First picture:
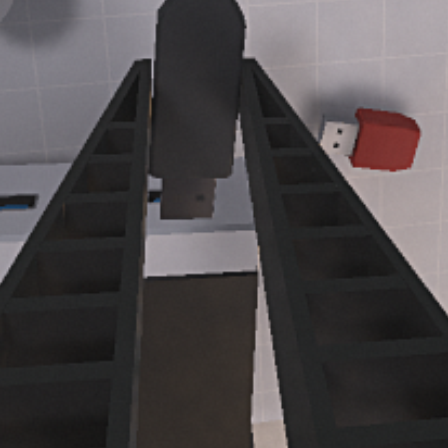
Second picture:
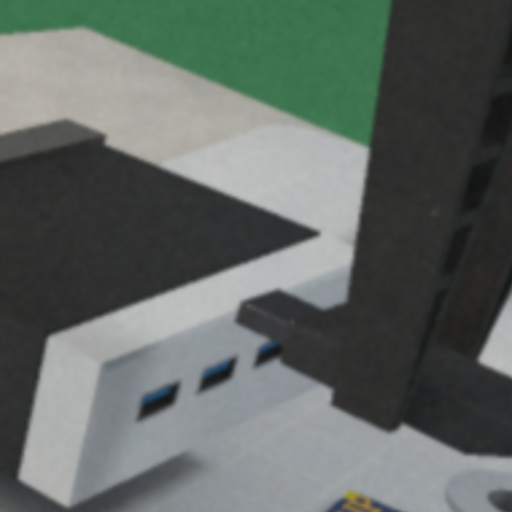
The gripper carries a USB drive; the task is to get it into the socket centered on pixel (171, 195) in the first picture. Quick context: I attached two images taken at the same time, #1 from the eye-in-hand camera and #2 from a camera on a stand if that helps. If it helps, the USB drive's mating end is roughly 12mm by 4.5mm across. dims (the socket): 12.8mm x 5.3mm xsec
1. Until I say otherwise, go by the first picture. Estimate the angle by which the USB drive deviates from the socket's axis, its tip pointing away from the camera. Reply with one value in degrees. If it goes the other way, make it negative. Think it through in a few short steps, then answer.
Tip at (186, 213)
50 mm back along its center line: (202, 8)
If it were straight, that would be at (190, 8)
The difference has a component of 0.1 px toward the camera
At about 1.9 px/mm, that's 0.1 / 1.9 = 0.1 mm
Its back end leans asin(0.1 / 50) = 0° that way
=> 0
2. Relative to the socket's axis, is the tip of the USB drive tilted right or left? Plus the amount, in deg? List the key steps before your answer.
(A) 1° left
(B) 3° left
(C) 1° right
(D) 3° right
Tip at (186, 213)
50 mm back along its center line: (202, 8)
If it were straight, that would be at (190, 8)
The difference has a component of 12.1 px right
At about 4.81 px/mm, that's 12.1 / 4.81 = 2.5 mm
Its back end leans asin(2.5 / 50) = 3° that way, so its tip points left
=> B
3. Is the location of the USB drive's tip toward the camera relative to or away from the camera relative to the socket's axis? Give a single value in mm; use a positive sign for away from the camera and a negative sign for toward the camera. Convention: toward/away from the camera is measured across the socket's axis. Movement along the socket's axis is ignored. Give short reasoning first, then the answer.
The first picture: tip at (186, 213), socket at (171, 195)
The second picture: tip at (255, 304), socket at (158, 400)
Let g be the gap along the axis, d the offset away from the first picture's camera, and s the offset to the right in the first picture
s ≈ 3.6 mm
In the first picture it looks -3.8 mm out along the axis: 0.81 g + 0.59 d - 0.01 s = -3.8
In the second picture it looks -23.3 mm across the axis (down is positive): 0.88 d + 0.47 s = -23.3
Solving: g = 16.0 mm, d = -28.4 mm
=> -28.4
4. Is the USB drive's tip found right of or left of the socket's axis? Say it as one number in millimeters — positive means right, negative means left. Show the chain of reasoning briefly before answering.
Tip at (186, 213), socket at (171, 195)
Gap along the axis ≈ 16.1 mm
Pushed straight in, it lands at (185, 272)
Its miss has a component of 14.5 px right
Scale that way ≈ 4.02 px/mm
Offset = 14.5 / 4.02 = 3.6 mm
=> 3.6
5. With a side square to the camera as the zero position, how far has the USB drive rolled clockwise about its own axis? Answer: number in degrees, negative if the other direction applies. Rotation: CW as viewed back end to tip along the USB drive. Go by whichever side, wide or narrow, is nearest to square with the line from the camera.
-4
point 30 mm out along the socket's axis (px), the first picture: (173, 95)
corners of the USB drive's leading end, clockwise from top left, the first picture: (159, 206), (212, 206), (213, 219), (159, 220)
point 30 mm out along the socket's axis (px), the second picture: (290, 467)
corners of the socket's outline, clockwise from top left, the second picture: (142, 397), (180, 380), (174, 403), (136, 420)
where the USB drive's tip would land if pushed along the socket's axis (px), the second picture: (182, 272)
